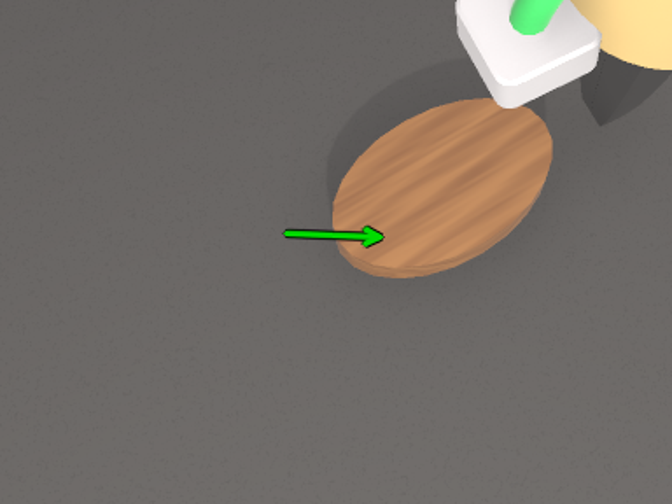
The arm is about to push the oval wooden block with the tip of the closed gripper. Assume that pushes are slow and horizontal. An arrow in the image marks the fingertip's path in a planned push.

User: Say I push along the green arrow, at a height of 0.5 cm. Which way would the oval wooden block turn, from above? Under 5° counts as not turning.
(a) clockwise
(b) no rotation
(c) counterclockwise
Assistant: c

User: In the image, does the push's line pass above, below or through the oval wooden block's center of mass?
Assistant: Below it

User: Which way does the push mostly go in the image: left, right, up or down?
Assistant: right

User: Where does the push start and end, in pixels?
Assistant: From (286, 233) to (379, 237)
